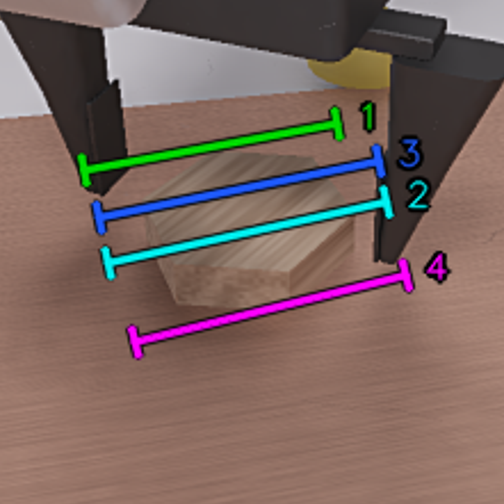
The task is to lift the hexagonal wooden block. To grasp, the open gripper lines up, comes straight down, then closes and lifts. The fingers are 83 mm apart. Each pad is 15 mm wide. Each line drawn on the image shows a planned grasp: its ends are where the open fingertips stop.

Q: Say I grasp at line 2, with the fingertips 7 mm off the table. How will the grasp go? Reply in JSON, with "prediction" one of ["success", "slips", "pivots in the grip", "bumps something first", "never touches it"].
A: {"prediction": "success"}
